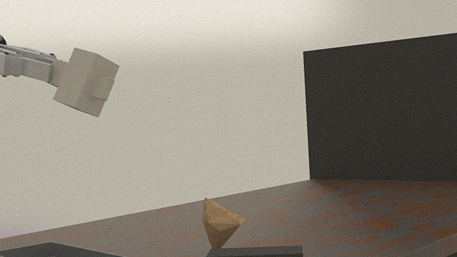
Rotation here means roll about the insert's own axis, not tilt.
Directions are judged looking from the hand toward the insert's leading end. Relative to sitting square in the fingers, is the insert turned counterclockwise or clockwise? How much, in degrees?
20° counterclockwise

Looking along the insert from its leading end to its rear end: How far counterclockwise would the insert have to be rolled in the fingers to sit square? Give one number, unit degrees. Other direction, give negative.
20

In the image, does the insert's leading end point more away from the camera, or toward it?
Toward

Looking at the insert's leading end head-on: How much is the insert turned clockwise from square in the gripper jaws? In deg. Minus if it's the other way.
20

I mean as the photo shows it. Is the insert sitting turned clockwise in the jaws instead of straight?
Yes
